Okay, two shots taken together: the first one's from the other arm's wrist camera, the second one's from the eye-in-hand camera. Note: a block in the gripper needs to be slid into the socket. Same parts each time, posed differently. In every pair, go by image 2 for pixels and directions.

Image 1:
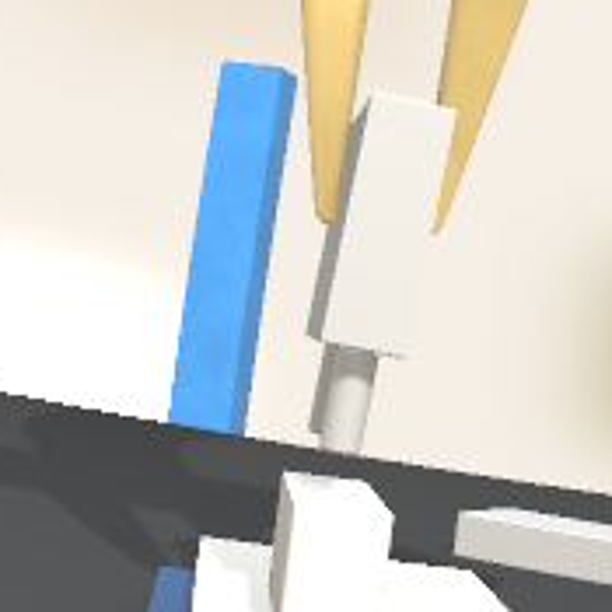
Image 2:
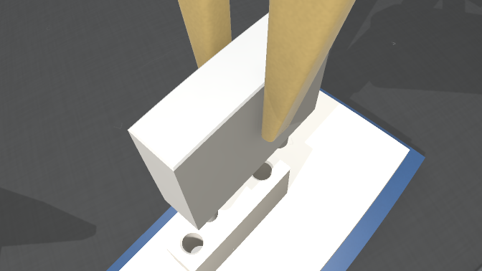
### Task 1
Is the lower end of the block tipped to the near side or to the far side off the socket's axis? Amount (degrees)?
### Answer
Far side, 3°

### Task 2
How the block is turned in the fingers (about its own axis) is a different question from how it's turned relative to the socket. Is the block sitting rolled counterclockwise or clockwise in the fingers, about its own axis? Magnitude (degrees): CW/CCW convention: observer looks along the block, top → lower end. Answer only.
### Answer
0°

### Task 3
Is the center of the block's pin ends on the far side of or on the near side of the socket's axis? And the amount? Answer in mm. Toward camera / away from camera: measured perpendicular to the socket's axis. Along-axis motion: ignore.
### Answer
Far side, 6.2 mm
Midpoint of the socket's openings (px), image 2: [228, 205]
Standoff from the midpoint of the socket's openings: 6.8 mm

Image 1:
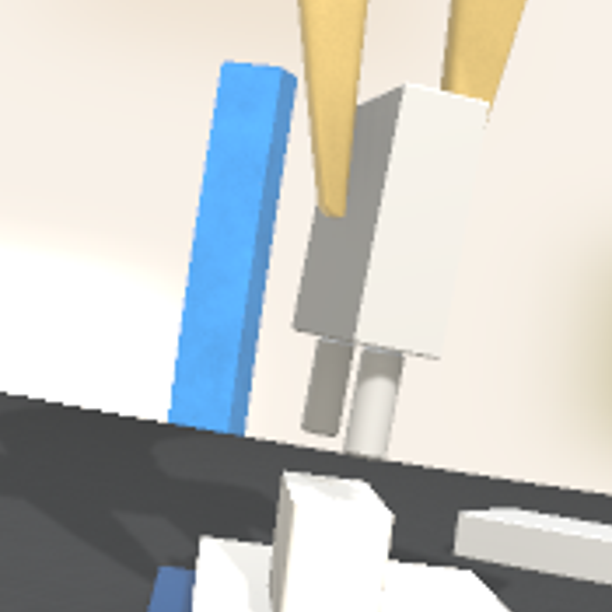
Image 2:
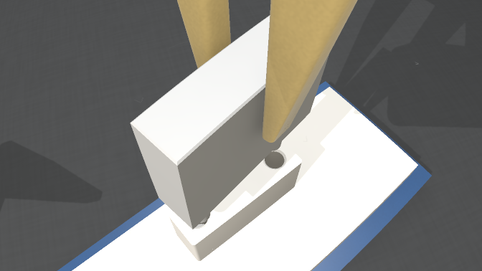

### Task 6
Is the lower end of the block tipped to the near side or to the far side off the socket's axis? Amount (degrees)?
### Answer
Far side, 2°

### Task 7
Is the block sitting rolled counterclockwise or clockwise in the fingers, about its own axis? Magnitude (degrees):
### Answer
0°

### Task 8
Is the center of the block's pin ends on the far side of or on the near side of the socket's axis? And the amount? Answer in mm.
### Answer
Near side, 0.1 mm
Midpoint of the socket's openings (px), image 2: [237, 186]
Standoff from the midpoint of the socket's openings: 7.4 mm

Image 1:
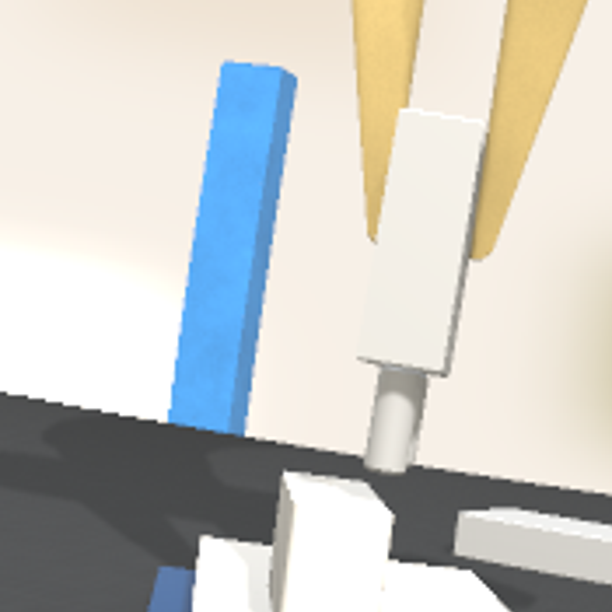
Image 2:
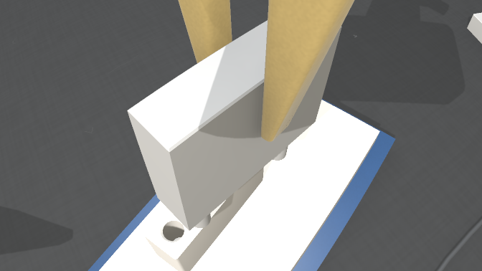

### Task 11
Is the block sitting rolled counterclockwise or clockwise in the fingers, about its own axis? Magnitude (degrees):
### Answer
Clockwise, 3°

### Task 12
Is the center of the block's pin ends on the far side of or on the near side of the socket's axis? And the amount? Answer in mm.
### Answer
Near side, 1.6 mm
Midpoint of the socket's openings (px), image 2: [206, 191]
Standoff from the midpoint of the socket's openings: 4.4 mm

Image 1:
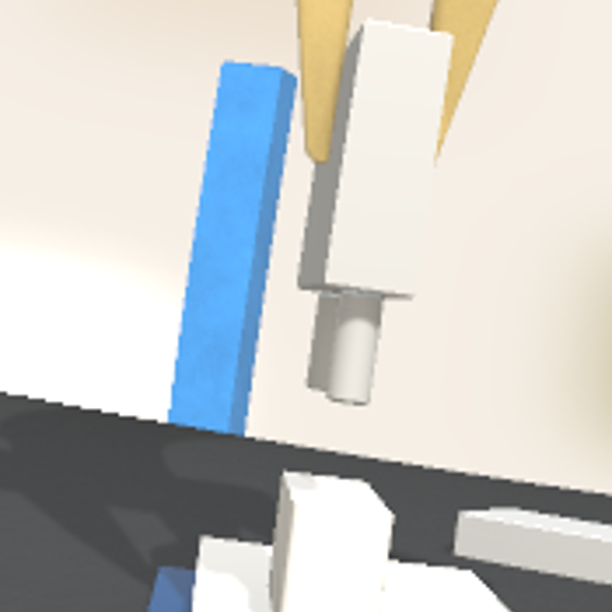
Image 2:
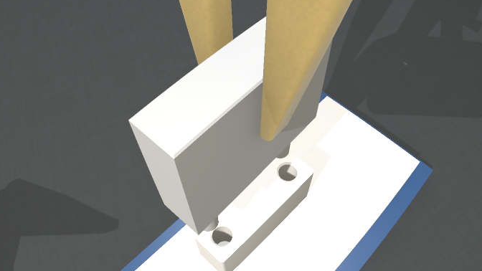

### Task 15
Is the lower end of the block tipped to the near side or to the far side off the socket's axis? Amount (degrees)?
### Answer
0°

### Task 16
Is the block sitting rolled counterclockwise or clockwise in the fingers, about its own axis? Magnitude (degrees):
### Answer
0°

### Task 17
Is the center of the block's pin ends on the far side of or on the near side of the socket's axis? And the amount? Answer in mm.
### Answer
Near side, 1.1 mm
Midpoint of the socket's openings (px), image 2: [256, 202]
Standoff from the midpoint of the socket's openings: 14.8 mm

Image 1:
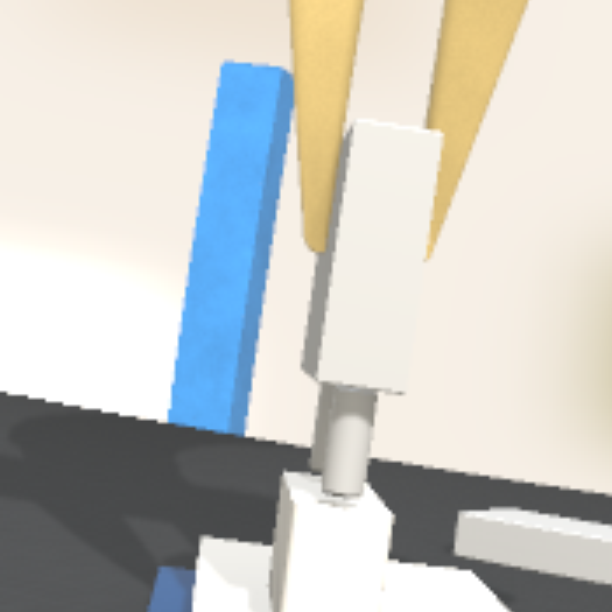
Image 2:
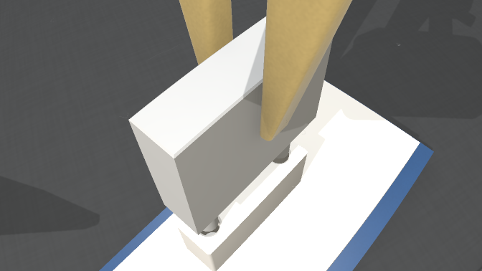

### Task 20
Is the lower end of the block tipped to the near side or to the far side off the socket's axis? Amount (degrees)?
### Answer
0°

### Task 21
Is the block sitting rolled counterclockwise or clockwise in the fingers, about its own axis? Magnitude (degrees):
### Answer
0°

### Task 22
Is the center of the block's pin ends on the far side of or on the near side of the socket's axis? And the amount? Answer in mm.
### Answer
0.0 mm
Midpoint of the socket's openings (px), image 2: [245, 187]
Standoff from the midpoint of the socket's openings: 1.3 mm

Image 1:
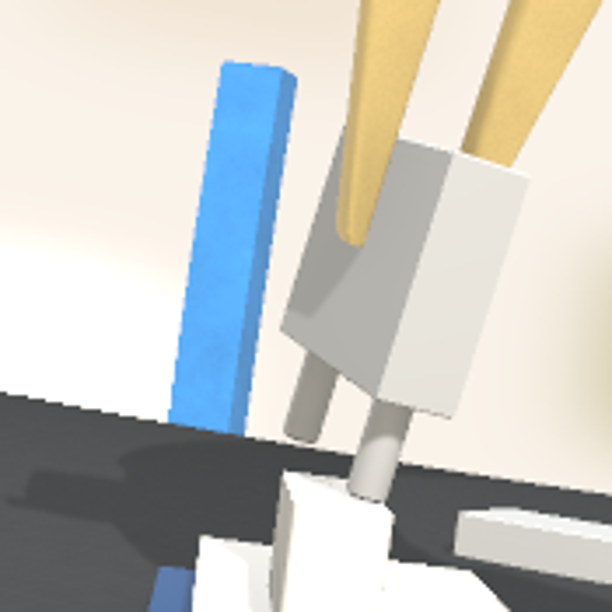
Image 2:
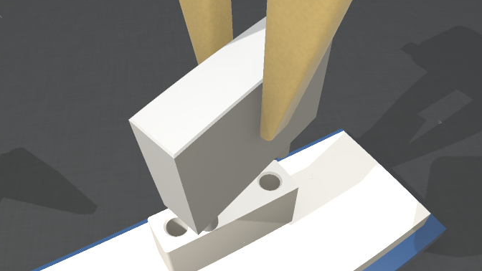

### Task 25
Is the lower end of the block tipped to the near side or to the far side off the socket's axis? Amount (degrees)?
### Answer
Far side, 11°

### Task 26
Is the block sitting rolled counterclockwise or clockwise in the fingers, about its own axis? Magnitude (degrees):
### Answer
0°

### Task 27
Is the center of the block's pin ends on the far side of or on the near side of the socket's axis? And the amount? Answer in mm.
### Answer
Far side, 4.2 mm
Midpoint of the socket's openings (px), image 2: [225, 202]
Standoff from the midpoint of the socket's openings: 3.2 mm
